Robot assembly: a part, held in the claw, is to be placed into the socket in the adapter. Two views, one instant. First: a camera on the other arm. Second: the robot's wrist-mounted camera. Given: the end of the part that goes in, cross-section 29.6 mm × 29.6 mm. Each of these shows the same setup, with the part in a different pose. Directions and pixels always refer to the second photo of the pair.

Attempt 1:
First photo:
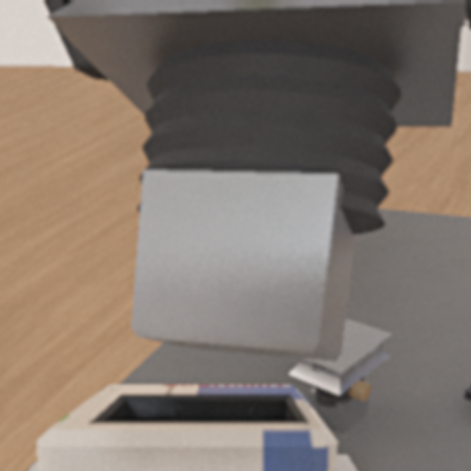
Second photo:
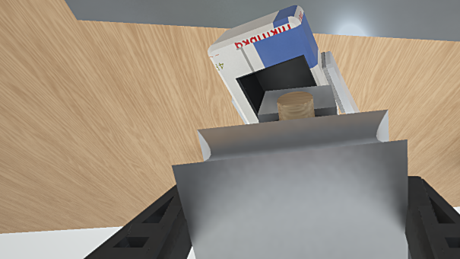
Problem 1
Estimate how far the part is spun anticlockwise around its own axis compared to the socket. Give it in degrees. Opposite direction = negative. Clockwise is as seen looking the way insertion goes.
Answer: -16
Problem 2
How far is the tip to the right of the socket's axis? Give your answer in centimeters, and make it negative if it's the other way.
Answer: 1.00
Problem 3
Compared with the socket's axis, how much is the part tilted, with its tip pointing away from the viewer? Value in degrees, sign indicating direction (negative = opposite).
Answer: 8
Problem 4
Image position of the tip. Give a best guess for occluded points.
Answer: (301, 116)
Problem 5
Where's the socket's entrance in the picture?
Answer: (283, 97)
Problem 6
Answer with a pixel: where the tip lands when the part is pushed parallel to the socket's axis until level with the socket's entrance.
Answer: (303, 103)

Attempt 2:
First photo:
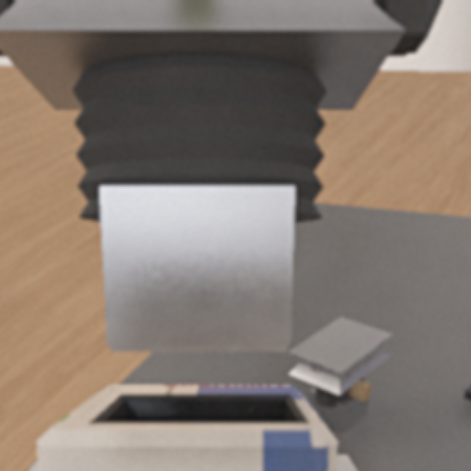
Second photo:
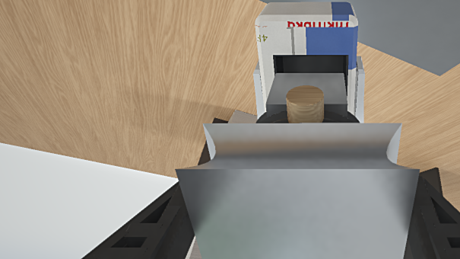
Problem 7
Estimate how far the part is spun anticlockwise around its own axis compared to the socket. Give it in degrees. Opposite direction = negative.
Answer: 0
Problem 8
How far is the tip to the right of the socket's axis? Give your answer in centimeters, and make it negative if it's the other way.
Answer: 0.00
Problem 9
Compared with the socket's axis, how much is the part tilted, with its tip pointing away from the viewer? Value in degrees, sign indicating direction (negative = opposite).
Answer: 0
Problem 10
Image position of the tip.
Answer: (310, 100)
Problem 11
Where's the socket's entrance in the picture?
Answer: (311, 87)
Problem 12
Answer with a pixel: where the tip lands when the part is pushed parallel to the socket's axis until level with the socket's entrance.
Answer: (311, 87)

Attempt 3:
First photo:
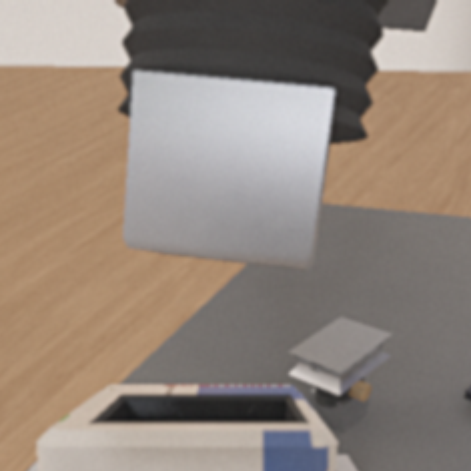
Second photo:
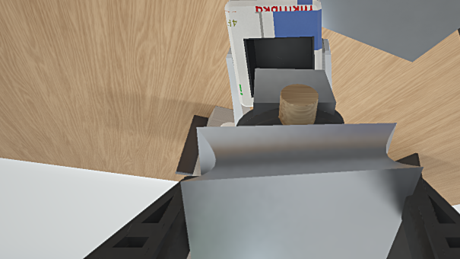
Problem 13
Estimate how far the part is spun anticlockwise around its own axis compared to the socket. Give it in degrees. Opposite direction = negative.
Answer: -8
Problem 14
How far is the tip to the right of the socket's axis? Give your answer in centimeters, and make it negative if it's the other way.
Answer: 0.45
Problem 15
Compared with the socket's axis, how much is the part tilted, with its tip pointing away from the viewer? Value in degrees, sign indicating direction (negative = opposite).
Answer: -1
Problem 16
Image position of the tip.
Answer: (287, 95)
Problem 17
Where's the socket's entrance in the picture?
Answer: (281, 68)
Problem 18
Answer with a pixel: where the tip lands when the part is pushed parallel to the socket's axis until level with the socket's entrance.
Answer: (289, 68)

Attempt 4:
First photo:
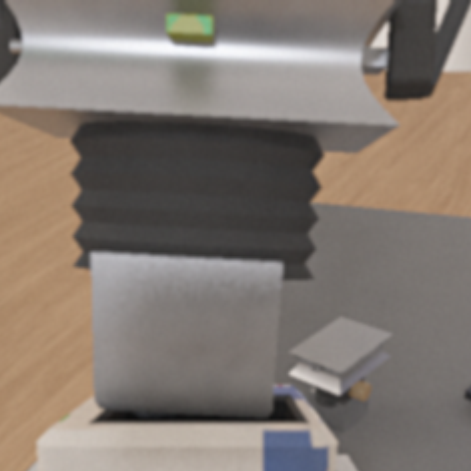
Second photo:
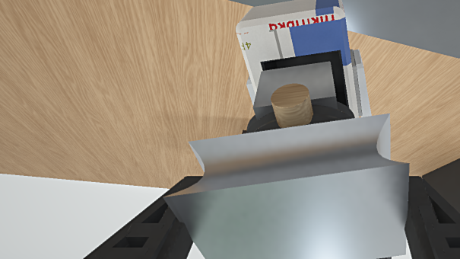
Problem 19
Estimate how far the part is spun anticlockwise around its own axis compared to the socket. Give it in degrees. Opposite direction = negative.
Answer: -2
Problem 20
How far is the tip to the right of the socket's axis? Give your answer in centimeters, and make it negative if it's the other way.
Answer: -0.26
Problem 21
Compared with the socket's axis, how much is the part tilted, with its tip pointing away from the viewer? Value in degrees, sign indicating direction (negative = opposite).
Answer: -5
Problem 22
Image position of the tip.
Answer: (301, 92)
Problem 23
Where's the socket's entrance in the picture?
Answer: (307, 90)
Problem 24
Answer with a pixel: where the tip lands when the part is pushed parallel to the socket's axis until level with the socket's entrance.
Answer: (301, 89)

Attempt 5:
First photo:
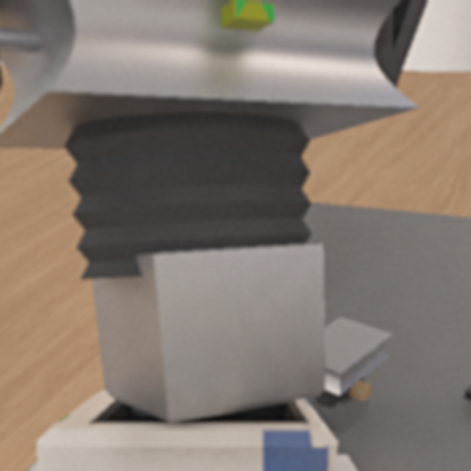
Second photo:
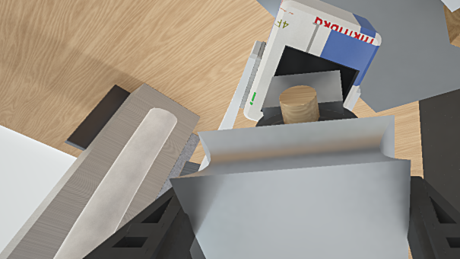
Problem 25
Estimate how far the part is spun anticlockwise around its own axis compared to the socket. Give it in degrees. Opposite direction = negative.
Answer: 29
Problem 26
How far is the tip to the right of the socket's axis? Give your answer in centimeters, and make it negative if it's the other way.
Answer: 0.02
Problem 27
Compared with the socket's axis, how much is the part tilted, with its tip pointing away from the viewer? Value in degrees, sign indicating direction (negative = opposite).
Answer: -2
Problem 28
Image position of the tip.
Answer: (310, 100)
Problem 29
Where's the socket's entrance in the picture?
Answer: (309, 91)
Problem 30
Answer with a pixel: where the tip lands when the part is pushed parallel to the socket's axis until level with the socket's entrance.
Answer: (310, 97)
